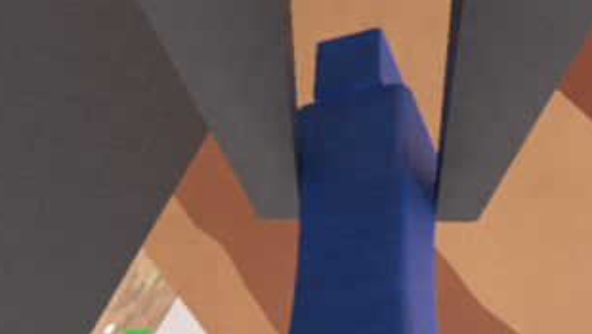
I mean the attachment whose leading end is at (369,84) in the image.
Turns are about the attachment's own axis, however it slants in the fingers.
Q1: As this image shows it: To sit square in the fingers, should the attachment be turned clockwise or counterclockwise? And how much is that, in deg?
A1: 19 degrees clockwise
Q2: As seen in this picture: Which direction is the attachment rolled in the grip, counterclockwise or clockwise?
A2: Counterclockwise
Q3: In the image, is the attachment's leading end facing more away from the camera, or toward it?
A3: Away
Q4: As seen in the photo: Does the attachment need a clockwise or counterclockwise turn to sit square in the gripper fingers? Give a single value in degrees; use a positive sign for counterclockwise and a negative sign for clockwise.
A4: -19
